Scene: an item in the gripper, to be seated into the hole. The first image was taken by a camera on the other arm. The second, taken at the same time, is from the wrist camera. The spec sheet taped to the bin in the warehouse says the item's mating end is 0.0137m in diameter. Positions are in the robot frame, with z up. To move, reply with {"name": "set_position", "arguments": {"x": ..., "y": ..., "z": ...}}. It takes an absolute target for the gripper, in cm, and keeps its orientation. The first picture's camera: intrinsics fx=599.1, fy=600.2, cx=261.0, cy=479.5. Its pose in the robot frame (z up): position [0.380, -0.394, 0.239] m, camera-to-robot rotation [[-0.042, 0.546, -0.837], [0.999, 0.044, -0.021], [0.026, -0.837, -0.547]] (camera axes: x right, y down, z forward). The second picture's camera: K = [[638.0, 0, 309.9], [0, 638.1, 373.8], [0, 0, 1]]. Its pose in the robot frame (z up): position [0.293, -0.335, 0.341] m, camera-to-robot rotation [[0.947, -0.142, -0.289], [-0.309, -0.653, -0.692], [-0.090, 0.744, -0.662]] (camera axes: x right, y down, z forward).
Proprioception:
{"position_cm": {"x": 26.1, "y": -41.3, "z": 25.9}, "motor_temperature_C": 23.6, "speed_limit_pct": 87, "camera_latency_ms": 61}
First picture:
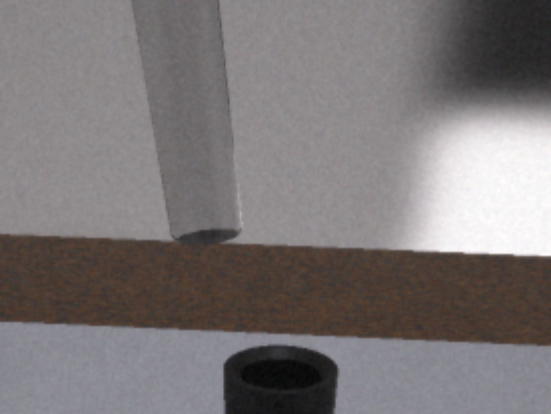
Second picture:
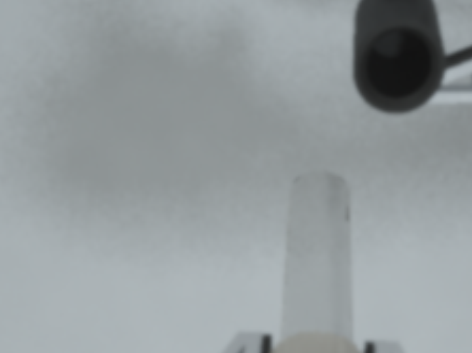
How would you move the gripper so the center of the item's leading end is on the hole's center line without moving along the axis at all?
{"name": "set_position", "arguments": {"x": 28.3, "y": -39.8, "z": 25.8}}
